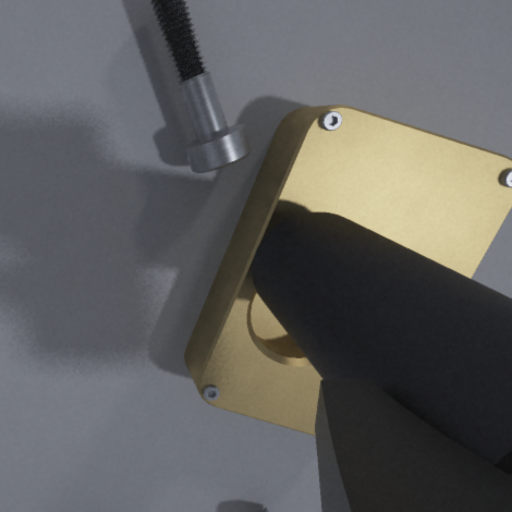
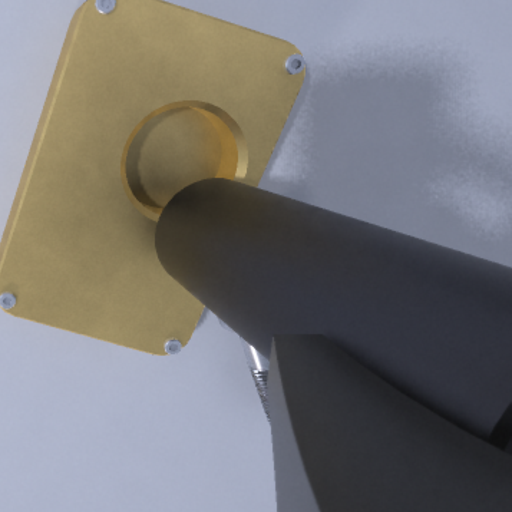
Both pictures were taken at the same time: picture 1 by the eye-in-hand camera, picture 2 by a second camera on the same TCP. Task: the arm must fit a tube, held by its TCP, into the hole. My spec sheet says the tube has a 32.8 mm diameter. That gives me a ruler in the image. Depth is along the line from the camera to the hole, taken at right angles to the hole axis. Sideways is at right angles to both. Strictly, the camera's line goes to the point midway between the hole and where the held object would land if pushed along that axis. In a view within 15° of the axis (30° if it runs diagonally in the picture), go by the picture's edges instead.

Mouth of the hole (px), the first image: x=306, y=313
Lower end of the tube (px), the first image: x=311, y=267
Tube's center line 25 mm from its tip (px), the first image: x=352, y=301
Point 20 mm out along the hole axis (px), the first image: x=340, y=341
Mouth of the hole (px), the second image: x=183, y=164
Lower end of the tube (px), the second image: x=210, y=234
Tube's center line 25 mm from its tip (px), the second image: x=263, y=263
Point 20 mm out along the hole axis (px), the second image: x=212, y=178
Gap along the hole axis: 0.98 cm
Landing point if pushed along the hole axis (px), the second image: x=197, y=224
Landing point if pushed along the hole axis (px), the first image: x=295, y=257
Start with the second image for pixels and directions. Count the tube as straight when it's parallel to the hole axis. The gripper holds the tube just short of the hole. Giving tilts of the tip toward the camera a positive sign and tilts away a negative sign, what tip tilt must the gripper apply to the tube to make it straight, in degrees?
-3°
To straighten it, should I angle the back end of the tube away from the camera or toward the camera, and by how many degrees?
Toward the camera, 3 degrees
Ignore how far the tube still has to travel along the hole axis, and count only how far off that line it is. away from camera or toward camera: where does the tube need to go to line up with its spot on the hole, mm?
toward camera, 14.4 mm
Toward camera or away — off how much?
14.4 mm away from the camera.
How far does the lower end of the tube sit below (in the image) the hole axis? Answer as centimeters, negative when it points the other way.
1.28
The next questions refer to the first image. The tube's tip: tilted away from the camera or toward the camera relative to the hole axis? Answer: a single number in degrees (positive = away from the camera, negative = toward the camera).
2
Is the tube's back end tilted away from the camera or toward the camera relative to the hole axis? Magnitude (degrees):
2° toward
